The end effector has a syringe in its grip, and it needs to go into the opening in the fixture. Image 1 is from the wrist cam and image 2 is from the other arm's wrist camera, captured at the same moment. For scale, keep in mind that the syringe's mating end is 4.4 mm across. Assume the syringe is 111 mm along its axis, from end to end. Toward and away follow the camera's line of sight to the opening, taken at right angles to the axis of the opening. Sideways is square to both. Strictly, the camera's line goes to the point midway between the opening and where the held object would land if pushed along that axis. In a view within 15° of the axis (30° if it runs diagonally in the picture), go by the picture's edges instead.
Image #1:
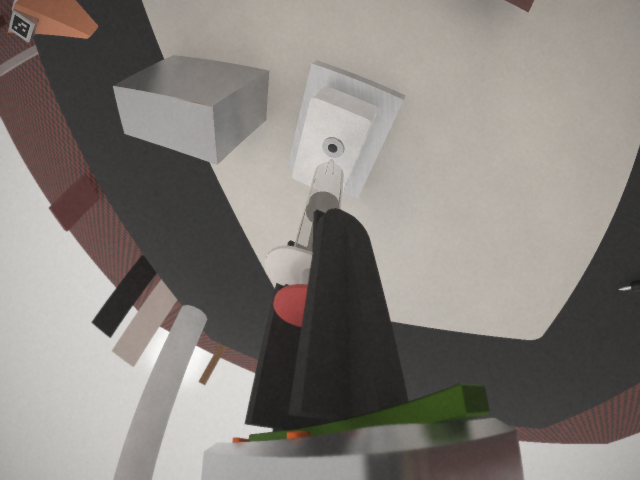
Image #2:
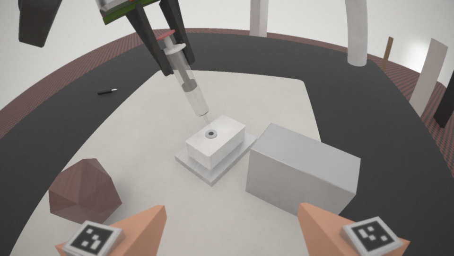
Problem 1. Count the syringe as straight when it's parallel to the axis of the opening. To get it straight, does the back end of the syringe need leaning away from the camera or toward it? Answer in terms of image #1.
Away from the camera
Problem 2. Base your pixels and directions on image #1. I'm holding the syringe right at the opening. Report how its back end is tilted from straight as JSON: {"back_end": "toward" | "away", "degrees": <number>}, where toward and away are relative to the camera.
{"back_end": "toward", "degrees": 15.9}
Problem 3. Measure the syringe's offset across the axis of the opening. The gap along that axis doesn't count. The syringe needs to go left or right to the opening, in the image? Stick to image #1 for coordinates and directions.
Left
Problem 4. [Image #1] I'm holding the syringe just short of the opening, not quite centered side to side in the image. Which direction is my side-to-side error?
Rightward.
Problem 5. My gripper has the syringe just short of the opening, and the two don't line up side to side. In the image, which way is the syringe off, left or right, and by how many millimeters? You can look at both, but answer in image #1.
Right, 3.9 mm
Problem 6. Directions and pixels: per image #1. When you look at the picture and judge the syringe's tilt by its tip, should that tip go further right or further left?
The tip should go further right.
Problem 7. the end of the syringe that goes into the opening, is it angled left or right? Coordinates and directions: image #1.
left
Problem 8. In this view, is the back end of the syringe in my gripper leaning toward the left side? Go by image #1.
No
